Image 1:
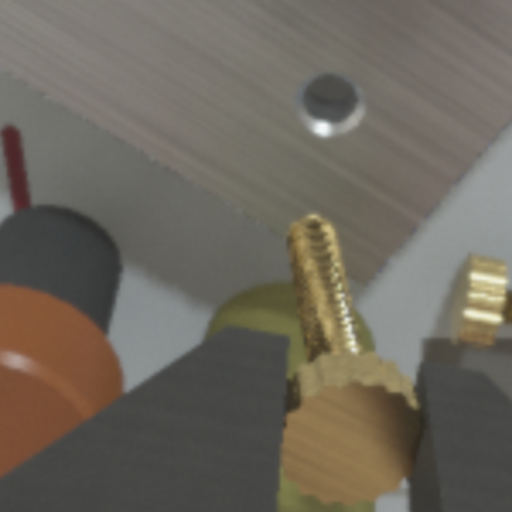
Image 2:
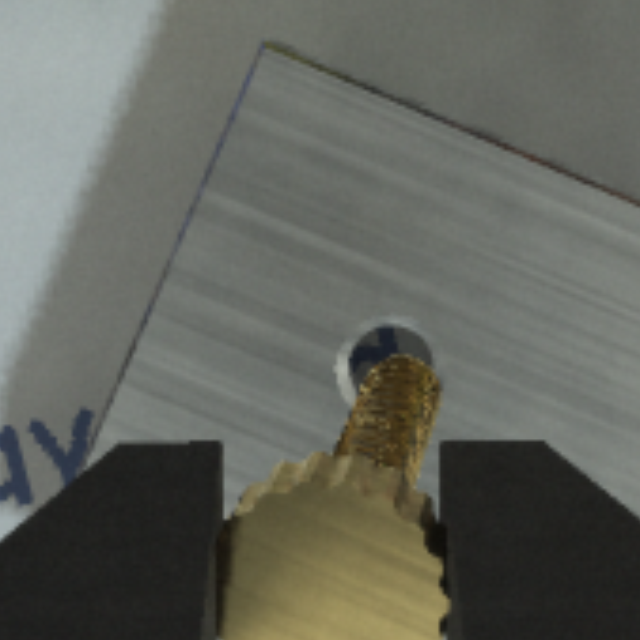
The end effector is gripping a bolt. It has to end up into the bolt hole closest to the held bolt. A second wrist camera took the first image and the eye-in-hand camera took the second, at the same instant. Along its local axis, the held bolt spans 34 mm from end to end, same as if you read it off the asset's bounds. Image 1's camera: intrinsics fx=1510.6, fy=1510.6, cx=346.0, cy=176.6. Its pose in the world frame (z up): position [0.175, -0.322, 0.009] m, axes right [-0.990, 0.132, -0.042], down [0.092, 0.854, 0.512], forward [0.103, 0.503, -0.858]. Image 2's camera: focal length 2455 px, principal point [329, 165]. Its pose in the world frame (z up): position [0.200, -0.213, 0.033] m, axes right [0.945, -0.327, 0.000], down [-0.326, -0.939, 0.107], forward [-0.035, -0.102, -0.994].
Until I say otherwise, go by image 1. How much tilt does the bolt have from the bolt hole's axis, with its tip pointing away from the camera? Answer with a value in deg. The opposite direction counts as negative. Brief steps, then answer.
Tip at [311, 236]
30 mm back along its center line: [346, 415]
If it were straight, that would be at [288, 437]
The difference has a component of 24.6 px toward the camera
At about 9.52 px/mm, that's 24.6 / 9.52 = 2.6 mm
Its rear end leans asin(2.6 / 30) = 5° that way, so its tip points away from the camera
Answer: 5

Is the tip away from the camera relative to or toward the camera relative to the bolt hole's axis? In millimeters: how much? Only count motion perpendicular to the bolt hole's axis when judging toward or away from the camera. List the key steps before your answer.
Tip at [311, 236], bolt hole at [329, 103]
Gap along the axis ≈ 22.5 mm
Pushed straight in, it lands at [323, 126]
Its miss has a component of 23.0 px away from the camera
Scale that way ≈ 7.93 px/mm
Offset = 23.0 / 7.93 = 2.9 mm
Answer: Away, 2.9 mm

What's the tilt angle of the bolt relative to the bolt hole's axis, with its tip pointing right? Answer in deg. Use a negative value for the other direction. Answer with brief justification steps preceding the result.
Tip at [311, 236]
30 mm back along its center line: [346, 415]
If it were straight, that would be at [288, 437]
The difference has a component of 55.1 px right
At about 12.32 px/mm, that's 55.1 / 12.32 = 4.5 mm
Its rear end leans asin(4.5 / 30) = 9° that way, so its tip points left
Answer: -9

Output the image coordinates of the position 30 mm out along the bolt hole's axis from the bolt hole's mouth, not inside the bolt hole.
[313, 255]

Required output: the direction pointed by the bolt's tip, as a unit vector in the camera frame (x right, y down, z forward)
[-0.12, -0.45, 0.89]

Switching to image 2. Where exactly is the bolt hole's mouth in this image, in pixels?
[391, 369]

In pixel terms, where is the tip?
[402, 391]

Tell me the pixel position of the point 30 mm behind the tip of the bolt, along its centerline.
[336, 568]

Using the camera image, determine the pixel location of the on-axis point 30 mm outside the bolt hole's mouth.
[404, 466]

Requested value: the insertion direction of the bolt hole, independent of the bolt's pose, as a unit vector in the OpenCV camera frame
[0.00, -0.11, 0.99]

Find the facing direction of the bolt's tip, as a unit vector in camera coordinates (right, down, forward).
[0.14, -0.21, 0.97]

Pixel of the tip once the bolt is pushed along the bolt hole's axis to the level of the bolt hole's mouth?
[393, 329]

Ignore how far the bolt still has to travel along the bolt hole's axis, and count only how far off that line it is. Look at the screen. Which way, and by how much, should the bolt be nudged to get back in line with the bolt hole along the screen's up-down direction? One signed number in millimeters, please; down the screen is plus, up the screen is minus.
+2.9 mm
